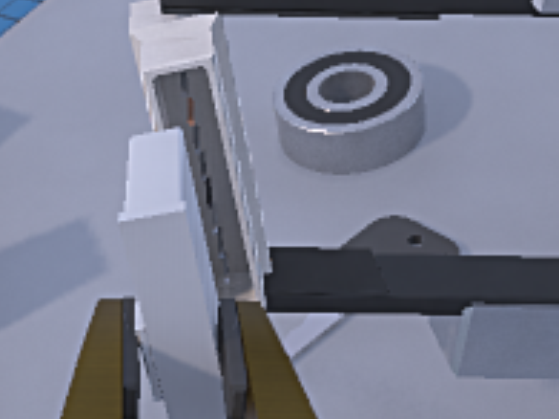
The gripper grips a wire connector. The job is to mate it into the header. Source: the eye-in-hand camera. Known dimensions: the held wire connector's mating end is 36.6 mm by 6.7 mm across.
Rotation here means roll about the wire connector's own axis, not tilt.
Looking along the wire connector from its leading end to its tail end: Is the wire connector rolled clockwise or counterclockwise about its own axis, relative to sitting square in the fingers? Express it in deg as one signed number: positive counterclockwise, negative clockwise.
-14
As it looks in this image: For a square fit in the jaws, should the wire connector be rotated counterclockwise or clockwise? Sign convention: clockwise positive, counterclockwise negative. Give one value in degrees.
14
